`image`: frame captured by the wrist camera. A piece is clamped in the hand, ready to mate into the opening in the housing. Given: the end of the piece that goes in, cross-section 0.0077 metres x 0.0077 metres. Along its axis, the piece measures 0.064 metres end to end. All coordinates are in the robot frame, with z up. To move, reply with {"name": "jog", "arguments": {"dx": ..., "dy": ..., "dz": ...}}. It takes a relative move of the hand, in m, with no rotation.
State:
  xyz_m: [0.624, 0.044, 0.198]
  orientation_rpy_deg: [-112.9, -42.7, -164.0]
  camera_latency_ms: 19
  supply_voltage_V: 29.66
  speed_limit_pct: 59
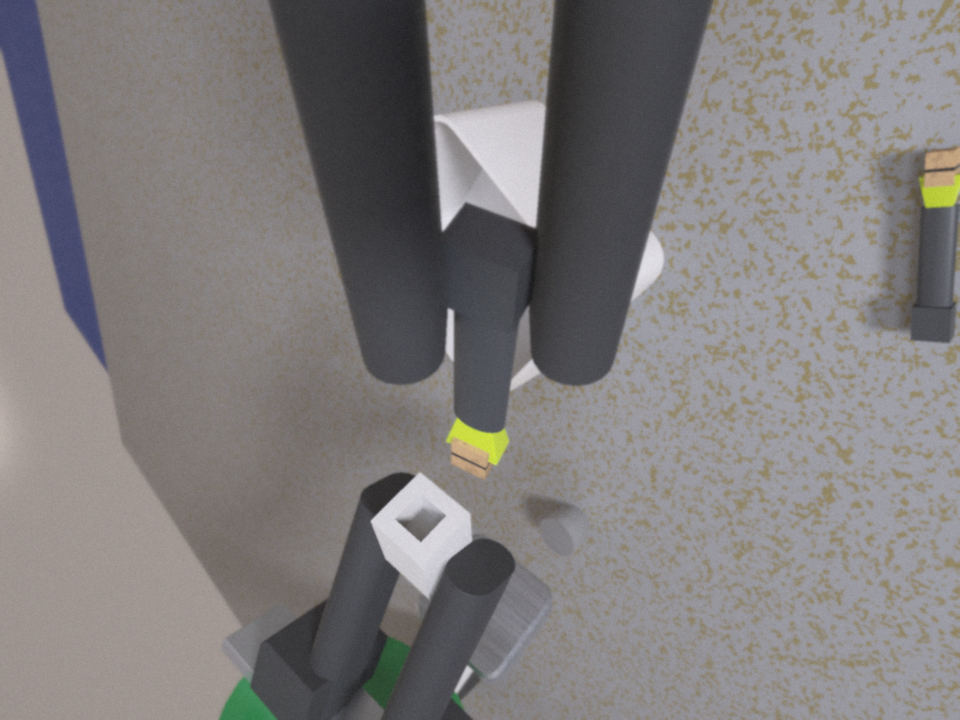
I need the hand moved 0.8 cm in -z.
{"name": "jog", "arguments": {"dx": 0.000, "dy": 0.000, "dz": -0.008}}
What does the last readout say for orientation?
[-112.9, -42.7, -164.0]
